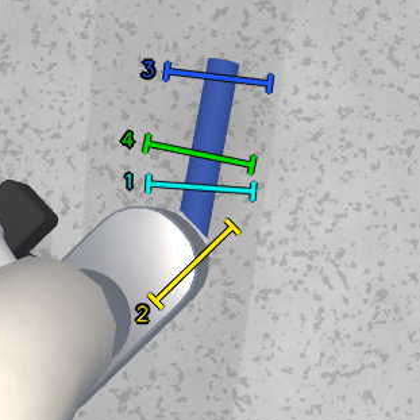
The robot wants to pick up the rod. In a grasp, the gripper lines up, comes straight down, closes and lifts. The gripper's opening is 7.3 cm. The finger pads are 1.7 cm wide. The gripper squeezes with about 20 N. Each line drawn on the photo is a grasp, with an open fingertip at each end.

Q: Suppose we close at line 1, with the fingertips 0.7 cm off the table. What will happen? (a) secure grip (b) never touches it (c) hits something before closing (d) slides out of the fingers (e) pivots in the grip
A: a
